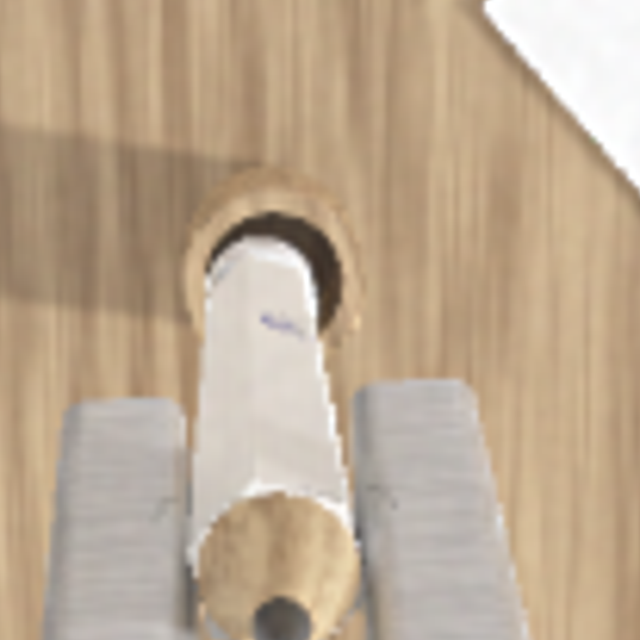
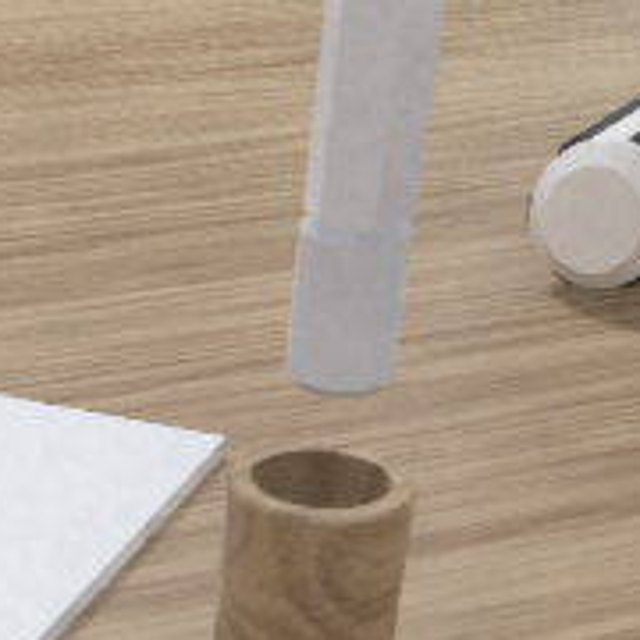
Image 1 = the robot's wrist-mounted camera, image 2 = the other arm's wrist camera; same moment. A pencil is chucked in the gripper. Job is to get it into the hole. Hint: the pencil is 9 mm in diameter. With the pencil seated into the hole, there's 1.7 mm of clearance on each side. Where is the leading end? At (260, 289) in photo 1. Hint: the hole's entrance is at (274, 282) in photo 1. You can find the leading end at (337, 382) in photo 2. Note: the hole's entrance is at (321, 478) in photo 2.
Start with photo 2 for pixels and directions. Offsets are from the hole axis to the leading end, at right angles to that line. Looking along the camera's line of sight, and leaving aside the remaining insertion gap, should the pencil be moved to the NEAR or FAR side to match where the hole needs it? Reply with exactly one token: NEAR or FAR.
FAR
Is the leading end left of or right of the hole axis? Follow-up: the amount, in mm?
0 mm
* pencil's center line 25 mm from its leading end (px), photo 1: (262, 325)
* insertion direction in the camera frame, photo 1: [-0.02, -0.24, 0.97]
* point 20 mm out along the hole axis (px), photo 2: (348, 245)
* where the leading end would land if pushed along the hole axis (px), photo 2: (325, 484)
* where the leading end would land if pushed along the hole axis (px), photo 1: (259, 278)
